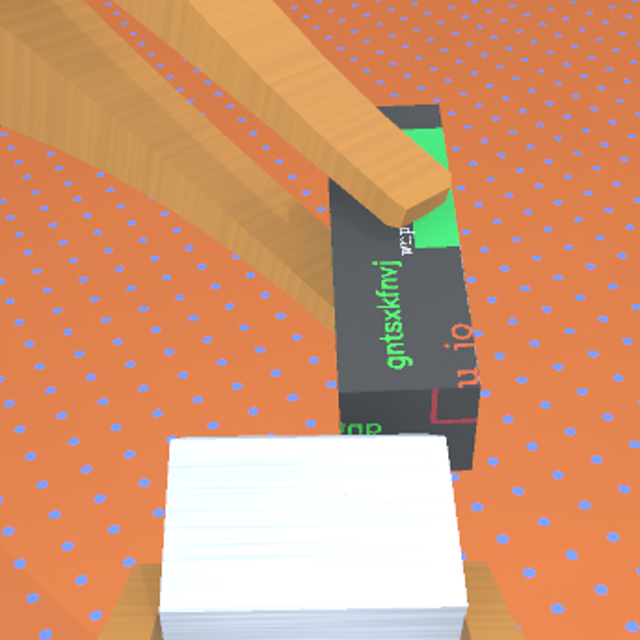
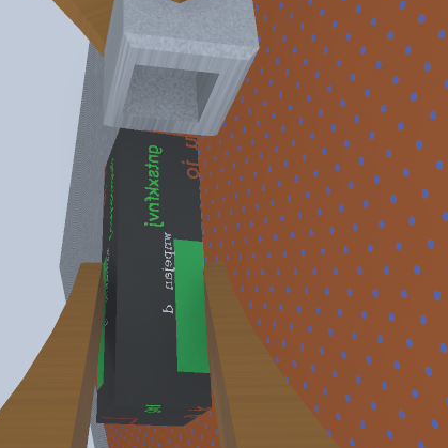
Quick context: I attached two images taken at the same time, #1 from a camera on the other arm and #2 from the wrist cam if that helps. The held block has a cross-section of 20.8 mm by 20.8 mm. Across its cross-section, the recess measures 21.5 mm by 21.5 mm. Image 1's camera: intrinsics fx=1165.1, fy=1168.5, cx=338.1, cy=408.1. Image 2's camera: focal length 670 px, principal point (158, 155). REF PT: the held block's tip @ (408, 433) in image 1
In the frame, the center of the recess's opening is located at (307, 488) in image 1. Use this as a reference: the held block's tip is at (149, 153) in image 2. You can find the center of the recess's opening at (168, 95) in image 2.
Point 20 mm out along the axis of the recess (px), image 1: (304, 386)
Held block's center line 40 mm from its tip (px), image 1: (391, 252)
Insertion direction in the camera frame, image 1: [0.04, 0.76, -0.64]
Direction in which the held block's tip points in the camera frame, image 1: [0.04, 0.77, -0.63]
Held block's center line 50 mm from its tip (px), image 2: (150, 335)
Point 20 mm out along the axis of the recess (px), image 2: (171, 160)
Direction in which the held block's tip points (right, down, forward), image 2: [-0.01, -0.85, 0.53]
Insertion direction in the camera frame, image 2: [-0.03, -0.85, 0.53]
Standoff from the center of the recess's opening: 8 mm
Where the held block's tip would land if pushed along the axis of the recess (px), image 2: (148, 128)
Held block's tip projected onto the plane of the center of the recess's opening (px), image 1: (413, 477)

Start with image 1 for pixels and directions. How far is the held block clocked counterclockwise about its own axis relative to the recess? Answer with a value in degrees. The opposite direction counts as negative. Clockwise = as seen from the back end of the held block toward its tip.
-3

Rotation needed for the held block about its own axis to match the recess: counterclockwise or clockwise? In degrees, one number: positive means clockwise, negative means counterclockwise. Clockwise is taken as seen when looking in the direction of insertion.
-3

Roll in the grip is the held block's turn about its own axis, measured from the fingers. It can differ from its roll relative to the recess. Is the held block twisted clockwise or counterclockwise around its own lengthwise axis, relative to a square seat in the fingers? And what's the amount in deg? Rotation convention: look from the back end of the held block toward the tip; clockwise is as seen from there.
Clockwise, 15°

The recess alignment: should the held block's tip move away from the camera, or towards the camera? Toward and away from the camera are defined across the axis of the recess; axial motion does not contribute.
Away

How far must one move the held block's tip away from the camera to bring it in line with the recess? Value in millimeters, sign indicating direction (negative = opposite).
1

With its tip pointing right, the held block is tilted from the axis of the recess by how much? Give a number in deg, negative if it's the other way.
0

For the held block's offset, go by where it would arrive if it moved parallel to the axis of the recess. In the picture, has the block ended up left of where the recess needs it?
No

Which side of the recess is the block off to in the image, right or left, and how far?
Right, 16 mm

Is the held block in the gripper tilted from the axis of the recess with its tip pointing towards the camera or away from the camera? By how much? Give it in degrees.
Away, 1°

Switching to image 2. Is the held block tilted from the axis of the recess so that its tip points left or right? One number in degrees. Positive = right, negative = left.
1
